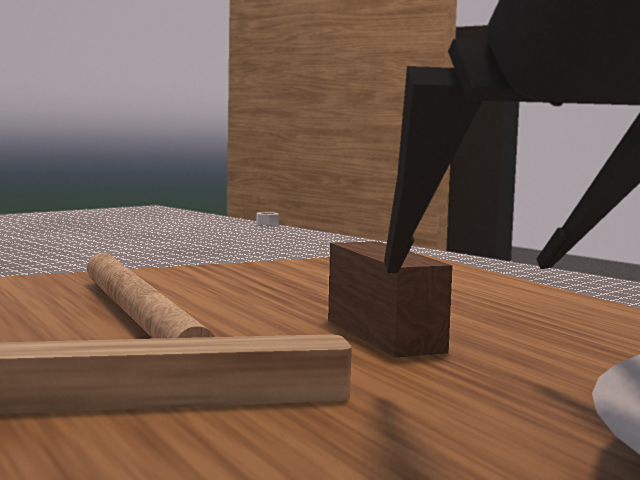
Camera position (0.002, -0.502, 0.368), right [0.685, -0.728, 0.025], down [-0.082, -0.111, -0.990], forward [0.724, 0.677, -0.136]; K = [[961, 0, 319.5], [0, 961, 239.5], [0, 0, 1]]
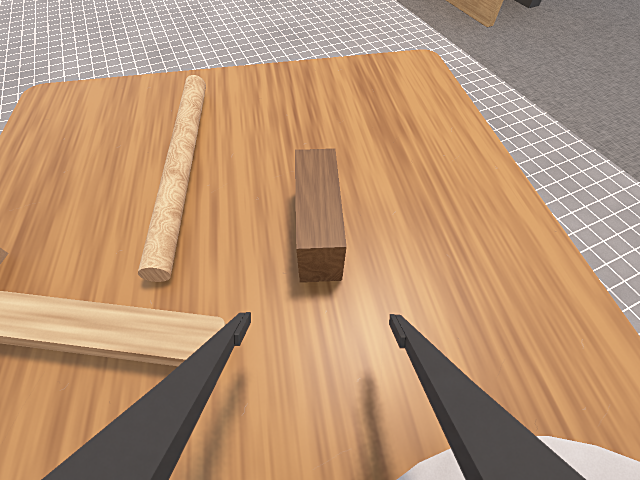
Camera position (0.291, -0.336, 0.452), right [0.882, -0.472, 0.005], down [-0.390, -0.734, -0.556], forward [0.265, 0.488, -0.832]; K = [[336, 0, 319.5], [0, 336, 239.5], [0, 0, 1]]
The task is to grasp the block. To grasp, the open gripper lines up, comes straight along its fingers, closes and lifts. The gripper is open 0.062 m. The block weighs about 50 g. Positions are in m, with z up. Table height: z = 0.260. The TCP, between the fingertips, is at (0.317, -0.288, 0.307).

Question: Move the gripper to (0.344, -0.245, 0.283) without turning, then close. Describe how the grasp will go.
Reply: It's held firmly, and lifts cleanly.

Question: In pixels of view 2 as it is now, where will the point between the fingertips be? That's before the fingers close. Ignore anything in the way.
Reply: (324, 250)

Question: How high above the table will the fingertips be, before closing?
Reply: 0.023 m

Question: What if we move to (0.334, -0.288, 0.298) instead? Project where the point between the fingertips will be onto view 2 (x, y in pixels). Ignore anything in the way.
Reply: (350, 308)

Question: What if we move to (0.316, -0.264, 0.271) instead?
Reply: (297, 306)

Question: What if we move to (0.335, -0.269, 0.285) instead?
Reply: (332, 288)

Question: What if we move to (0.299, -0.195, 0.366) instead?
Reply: (179, 102)

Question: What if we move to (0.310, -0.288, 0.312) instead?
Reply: (304, 321)

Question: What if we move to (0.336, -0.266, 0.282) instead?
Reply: (330, 286)

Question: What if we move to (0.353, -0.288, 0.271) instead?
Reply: (374, 312)
